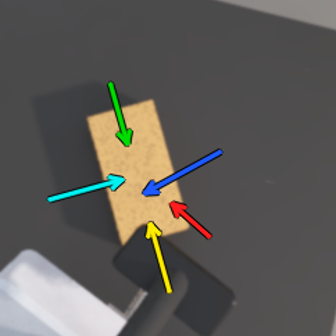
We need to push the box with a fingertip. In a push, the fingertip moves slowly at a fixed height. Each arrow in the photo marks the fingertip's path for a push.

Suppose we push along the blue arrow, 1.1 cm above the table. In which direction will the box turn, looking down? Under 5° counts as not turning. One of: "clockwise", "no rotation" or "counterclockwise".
clockwise
